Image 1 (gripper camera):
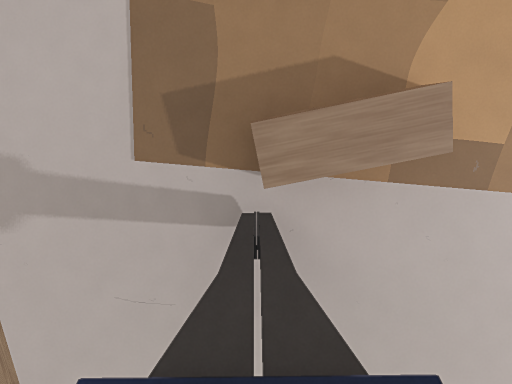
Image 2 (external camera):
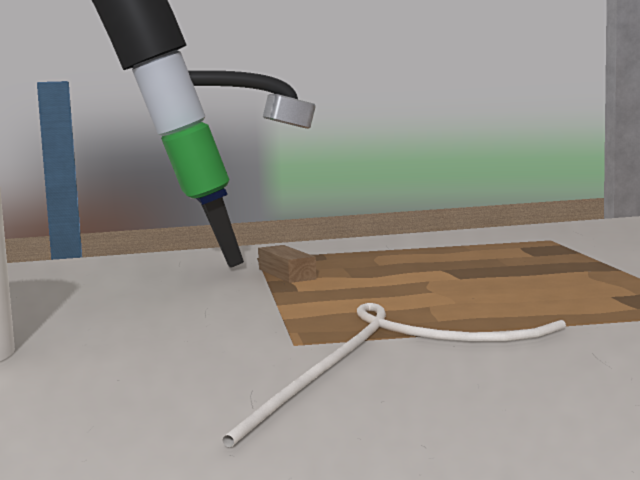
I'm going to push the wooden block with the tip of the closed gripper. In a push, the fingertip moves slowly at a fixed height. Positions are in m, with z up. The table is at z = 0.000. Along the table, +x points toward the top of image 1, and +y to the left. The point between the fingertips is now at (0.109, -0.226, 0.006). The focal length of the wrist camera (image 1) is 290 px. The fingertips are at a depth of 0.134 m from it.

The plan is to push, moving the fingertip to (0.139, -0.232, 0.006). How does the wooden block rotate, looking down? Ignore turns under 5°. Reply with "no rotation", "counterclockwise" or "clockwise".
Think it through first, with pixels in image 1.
The push goes from (256, 223) to (270, 157).
In image 1, it goes mostly up.
The center of mass is at (345, 135).
The push's line passes left of the center of mass.
Pushing up, left of the center of mass, turns it clockwise.
Answer: clockwise

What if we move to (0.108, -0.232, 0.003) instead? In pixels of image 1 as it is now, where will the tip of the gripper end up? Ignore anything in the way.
(270, 222)
